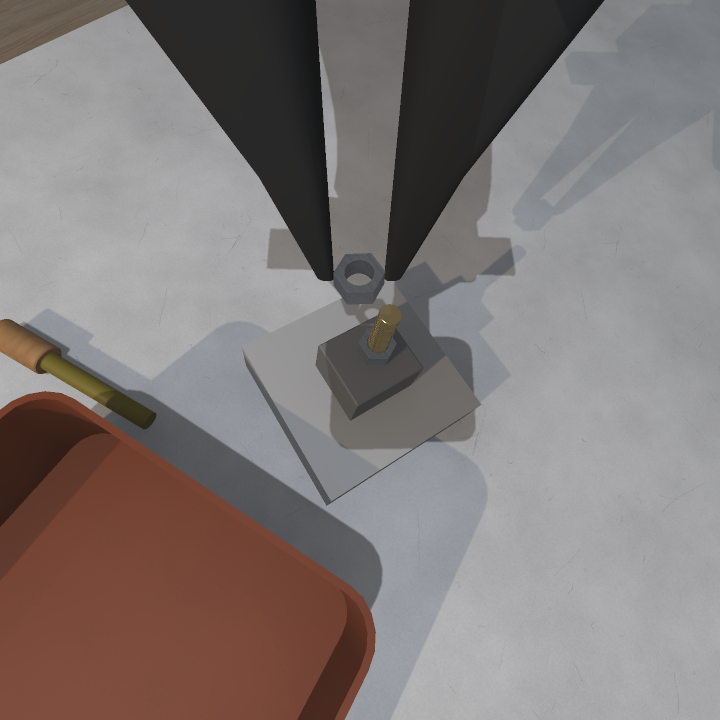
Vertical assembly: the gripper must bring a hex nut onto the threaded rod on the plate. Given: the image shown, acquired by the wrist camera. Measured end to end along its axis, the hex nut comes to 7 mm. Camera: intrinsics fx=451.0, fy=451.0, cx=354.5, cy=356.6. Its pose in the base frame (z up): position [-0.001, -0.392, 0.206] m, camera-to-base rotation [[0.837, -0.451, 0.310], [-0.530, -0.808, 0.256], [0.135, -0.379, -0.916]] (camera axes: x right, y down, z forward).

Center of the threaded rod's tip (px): [390, 314]
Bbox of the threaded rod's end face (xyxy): [379, 303, 402, 324]
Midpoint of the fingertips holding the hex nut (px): [359, 275]
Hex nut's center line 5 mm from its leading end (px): [359, 276]
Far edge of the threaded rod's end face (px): [393, 304]
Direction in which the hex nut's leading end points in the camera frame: [0.00, 0.39, 0.92]
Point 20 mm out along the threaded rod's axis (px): [405, 282]
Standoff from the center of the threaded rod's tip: 16.6 mm
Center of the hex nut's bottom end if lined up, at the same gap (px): [402, 288]
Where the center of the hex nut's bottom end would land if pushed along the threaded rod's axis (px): [351, 312]
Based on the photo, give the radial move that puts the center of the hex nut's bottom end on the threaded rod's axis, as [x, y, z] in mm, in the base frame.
[11.1, -6.8, 0.0]
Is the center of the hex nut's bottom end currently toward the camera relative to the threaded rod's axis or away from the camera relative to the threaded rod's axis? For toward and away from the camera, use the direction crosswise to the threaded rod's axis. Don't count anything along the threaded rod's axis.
Toward
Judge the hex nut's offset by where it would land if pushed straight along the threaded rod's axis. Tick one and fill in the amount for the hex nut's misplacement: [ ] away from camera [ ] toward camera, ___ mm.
Toward camera, 4.3 mm
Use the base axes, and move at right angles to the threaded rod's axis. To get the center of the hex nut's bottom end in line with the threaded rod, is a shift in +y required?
No
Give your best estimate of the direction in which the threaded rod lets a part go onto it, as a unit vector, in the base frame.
[0.00, 0.00, -1.00]
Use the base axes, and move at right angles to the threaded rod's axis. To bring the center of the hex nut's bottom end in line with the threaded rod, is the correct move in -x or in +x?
+x
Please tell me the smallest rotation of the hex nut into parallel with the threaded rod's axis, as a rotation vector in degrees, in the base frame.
[4, 6, 0]
